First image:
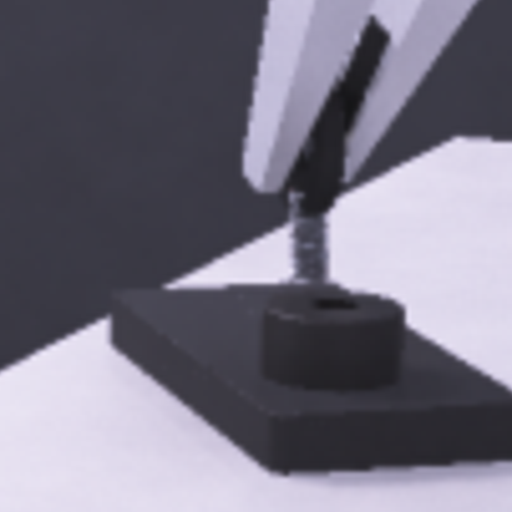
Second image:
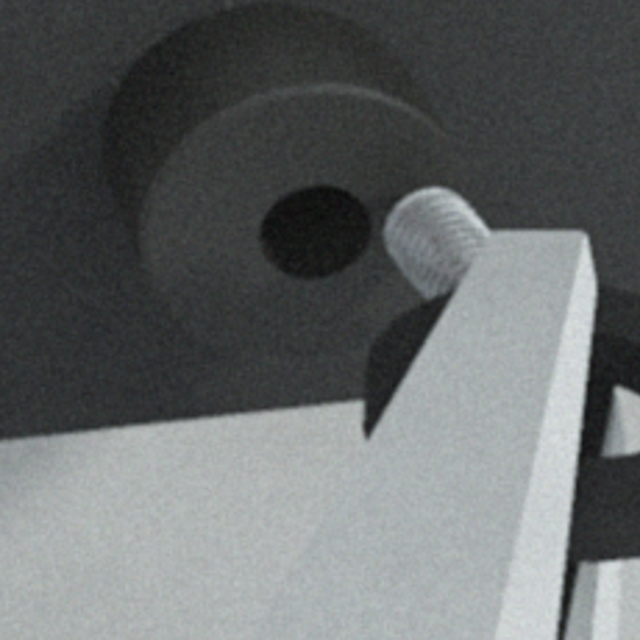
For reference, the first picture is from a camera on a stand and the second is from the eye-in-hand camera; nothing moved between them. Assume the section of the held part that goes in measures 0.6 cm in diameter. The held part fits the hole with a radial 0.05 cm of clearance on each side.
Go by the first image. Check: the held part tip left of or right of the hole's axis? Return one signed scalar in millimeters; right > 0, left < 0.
-4

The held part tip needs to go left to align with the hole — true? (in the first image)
no

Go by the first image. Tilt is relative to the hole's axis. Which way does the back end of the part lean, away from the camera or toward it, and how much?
Away from the camera, 4 degrees.

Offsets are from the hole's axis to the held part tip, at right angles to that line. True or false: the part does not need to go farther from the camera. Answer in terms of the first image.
True

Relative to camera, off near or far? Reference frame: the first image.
Far

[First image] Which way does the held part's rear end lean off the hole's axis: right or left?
left

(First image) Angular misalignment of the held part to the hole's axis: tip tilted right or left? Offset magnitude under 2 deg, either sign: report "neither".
right
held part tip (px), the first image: (309, 279)
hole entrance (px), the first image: (334, 304)
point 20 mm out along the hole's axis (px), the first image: (339, 171)
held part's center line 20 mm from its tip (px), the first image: (307, 146)
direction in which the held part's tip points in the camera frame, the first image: [0.05, 0.98, 0.17]
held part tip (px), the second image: (426, 226)
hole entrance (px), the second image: (316, 232)
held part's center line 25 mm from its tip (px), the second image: (603, 450)
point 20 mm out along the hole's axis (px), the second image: (415, 422)
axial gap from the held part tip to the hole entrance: 2 mm
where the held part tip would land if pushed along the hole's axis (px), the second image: (414, 205)
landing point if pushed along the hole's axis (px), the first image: (309, 295)

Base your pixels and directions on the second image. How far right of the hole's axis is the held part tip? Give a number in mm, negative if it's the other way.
6

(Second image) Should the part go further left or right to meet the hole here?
left

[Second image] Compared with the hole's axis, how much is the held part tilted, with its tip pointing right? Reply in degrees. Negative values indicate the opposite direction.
-5
